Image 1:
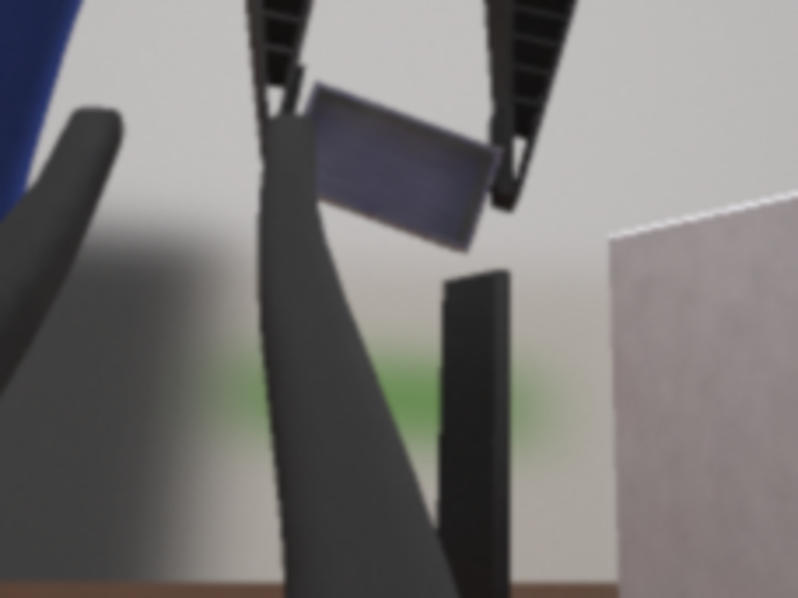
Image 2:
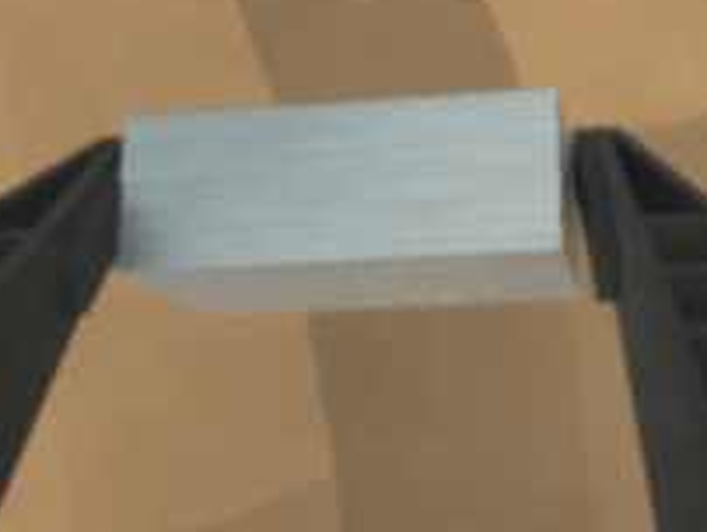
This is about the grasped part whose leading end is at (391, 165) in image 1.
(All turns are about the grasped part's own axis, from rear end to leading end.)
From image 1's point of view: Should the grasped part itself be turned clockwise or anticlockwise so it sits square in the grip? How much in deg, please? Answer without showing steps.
Anticlockwise, 9°
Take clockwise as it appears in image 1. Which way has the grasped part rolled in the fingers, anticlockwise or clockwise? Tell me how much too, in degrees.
Clockwise, 9°
